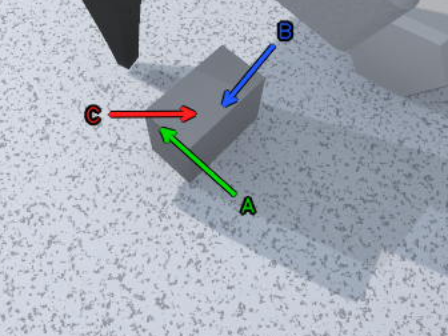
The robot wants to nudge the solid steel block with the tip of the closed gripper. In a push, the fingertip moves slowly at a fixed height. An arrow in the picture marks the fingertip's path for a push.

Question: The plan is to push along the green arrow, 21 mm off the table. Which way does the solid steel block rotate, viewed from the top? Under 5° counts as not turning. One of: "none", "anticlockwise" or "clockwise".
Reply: clockwise
